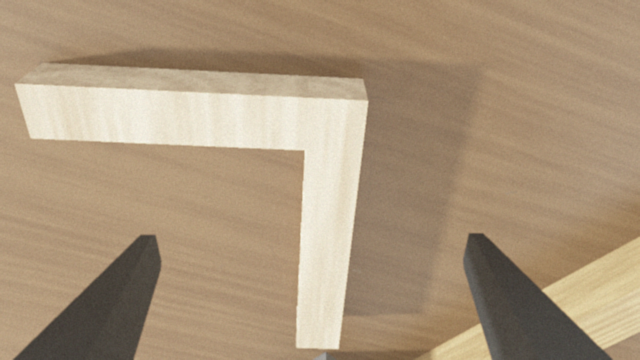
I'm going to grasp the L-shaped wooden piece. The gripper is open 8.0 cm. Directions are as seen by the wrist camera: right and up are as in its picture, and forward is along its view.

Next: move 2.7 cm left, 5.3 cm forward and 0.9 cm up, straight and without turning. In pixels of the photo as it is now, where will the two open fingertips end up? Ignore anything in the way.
(132, 202) and (349, 202)

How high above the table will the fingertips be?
2.8 cm

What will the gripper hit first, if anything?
Nothing
